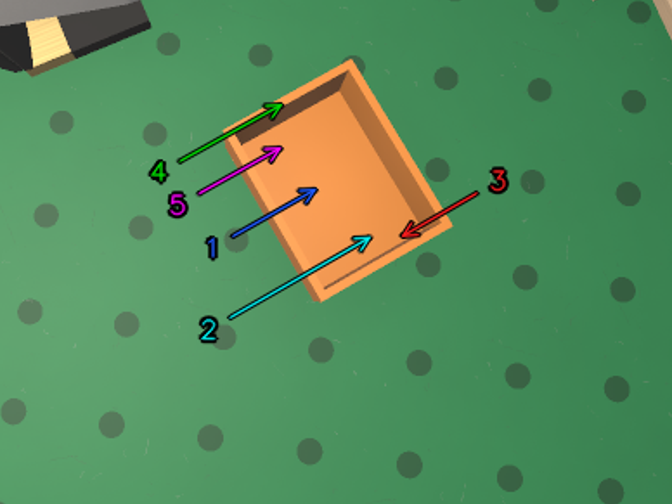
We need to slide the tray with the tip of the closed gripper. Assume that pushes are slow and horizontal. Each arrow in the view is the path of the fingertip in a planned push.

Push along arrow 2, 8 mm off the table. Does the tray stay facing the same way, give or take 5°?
No.
